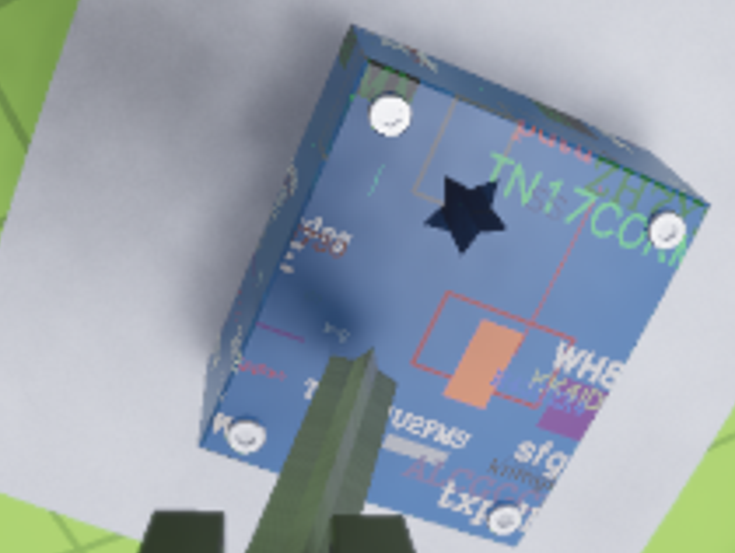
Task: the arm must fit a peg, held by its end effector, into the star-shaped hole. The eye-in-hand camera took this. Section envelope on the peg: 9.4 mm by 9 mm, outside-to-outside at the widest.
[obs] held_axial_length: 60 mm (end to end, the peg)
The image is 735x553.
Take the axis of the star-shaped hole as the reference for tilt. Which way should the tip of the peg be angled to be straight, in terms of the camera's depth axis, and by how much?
Toward the camera, 8°

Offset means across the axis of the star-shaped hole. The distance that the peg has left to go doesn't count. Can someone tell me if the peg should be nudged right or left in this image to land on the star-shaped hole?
It should be nudged right.

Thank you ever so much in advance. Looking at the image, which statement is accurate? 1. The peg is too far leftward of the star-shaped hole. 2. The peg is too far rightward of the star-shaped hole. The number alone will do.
1

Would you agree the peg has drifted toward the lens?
No

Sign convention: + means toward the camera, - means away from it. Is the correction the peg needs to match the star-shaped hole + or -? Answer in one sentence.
The correction is +.

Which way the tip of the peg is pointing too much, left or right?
It points too much to the right.

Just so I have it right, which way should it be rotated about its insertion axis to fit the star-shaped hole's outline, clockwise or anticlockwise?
Clockwise
